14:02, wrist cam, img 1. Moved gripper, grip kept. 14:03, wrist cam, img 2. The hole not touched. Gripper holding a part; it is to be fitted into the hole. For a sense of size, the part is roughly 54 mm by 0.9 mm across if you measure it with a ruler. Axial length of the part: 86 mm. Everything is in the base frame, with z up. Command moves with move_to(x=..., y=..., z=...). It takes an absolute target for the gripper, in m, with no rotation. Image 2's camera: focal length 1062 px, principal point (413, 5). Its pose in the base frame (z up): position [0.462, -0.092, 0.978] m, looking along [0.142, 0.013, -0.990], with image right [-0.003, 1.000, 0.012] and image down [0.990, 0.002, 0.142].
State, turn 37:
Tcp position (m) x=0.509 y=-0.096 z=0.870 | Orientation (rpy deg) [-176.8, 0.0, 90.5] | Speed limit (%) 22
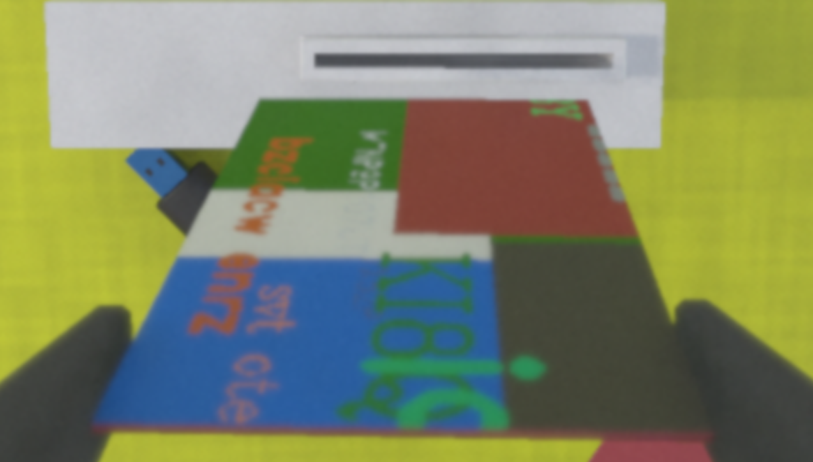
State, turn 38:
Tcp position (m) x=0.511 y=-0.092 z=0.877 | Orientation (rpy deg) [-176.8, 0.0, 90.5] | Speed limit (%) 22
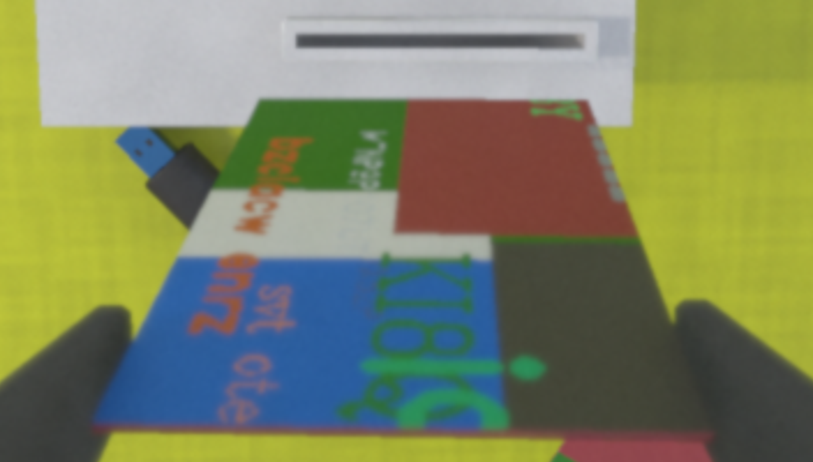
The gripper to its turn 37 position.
move_to(x=0.509, y=-0.096, z=0.870)
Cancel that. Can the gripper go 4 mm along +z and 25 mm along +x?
move_to(x=0.536, y=-0.092, z=0.881)
